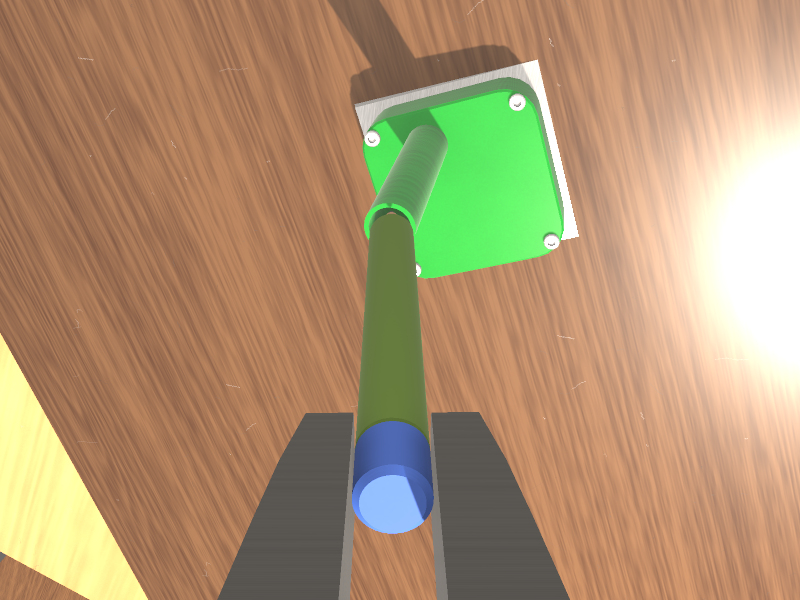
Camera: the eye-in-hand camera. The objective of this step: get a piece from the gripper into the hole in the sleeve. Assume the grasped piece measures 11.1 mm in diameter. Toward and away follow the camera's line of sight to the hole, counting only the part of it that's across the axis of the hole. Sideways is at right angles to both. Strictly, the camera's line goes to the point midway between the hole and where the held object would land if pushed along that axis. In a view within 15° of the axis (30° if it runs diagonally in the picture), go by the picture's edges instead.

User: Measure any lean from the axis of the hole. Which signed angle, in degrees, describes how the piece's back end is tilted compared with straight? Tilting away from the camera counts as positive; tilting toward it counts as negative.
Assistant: -8.7°
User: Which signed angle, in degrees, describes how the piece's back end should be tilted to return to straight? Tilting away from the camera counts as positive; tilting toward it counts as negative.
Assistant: +8.7°
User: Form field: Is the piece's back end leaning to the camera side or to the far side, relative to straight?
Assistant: The back end leans 8.7° to the camera side.
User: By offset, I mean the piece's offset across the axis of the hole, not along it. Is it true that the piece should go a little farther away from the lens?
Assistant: Yes
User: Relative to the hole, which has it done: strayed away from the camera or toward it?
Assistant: toward
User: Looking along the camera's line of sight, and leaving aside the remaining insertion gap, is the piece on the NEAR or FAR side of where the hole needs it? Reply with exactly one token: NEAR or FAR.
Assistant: NEAR
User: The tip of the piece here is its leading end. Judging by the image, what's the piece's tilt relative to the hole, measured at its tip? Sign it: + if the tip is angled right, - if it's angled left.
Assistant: -7.2°
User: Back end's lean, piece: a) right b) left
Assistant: a
